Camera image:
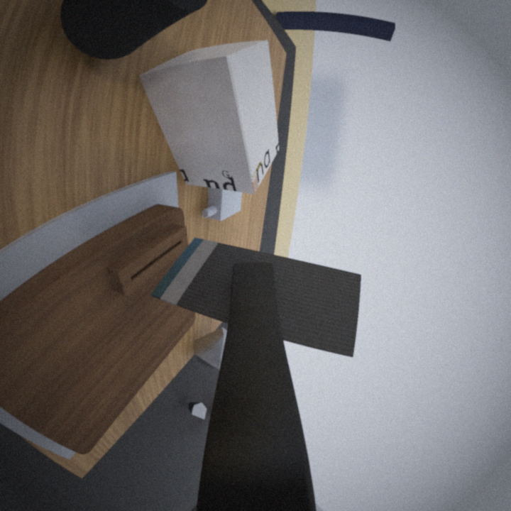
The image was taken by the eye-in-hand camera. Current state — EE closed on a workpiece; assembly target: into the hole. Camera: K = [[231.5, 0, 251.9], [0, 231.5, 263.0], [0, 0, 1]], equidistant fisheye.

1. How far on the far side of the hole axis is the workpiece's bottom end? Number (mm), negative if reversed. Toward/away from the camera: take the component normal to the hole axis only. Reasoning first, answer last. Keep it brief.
Tip at [174, 264], hole at [158, 258]
Gap along the axis ≈ 9.7 mm
Pushed straight in, it lands at [154, 256]
Its miss has a component of 4.9 px to the near side
Scale that way ≈ 1.72 px/mm
Offset = 4.9 / 1.72 = 2.8 mm
Final answer: -2.8
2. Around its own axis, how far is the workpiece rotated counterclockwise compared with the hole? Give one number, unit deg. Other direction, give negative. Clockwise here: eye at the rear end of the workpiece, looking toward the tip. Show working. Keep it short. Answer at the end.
Across its tip, its midline runs from [151, 294] to [194, 238]
Matched to the hole, that would run from [148, 287] to [195, 245]
So it's rolled about 13° counterclockwise
Final answer: 13
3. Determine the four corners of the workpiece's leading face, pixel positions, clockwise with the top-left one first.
[194, 238], [194, 239], [152, 295], [151, 293]
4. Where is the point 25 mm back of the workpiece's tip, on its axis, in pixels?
[242, 282]
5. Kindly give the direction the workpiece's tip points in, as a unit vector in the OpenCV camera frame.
[-0.94, -0.22, 0.28]
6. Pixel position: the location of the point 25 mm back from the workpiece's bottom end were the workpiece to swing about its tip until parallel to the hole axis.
[241, 286]
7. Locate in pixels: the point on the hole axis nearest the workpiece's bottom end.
[179, 265]
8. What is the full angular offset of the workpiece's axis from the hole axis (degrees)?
2°
